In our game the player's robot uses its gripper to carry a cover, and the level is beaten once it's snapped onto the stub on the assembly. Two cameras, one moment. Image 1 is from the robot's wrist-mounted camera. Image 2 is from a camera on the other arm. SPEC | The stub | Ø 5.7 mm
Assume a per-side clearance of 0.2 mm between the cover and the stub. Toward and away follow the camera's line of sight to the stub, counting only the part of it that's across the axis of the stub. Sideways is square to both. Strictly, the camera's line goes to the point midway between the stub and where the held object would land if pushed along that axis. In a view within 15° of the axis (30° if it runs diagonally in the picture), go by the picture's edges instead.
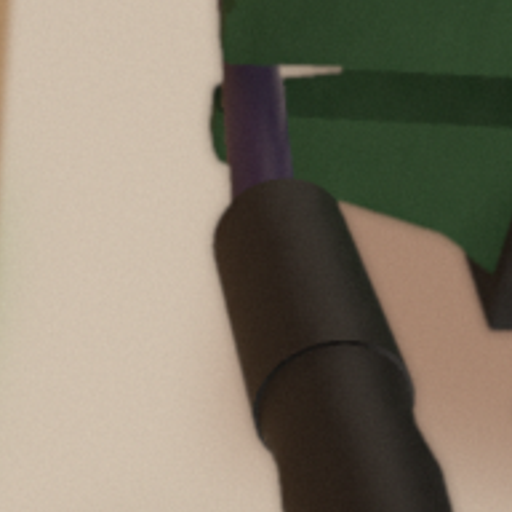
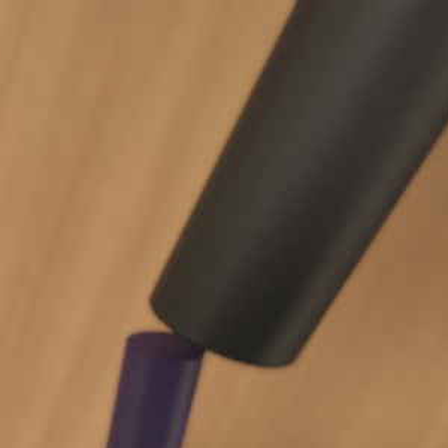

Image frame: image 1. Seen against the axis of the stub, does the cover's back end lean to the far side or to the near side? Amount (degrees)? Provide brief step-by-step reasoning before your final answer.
If it were straight, the cover would be seen about 43° from end-on
It's seen about 30° from end-on
Its back end leans 43 - 30 = 13° to the near side, so its leading end points to the far side
Answer: 13° to the near side
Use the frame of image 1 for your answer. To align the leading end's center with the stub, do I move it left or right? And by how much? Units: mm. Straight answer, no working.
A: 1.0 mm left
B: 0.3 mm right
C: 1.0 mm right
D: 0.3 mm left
A
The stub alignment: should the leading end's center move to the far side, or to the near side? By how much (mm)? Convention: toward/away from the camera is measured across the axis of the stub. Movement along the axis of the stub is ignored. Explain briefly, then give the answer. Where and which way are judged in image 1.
Image 1: leading end at [278, 238], stub at [268, 257]
Image 2: leading end at [219, 330], stub at [165, 345]
Let g be the gap along the axis, d the offset away from image 1's camera, and s the offset to the right in image 1
s ≈ 1.0 mm
In image 1 it looks -1.4 mm out along the axis: 0.69 g + 0.72 d = -1.4
In image 2 it looks 1.7 mm out along the axis: 0.93 g - 0.19 d - 0.32 s = 1.7
Solving: g = 1.5 mm, d = -3.4 mm
Answer: 3.4 mm to the far side
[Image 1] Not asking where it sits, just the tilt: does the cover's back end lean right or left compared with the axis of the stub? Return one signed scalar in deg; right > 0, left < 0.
+6
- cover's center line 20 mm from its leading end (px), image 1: [323, 376]
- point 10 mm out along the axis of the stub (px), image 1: [276, 344]
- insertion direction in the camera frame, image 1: [0.06, -0.76, 0.64]
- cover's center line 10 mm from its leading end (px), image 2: [294, 196]
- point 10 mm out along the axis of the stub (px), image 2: [195, 208]
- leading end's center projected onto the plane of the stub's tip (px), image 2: [214, 348]
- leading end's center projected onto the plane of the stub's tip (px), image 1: [277, 226]
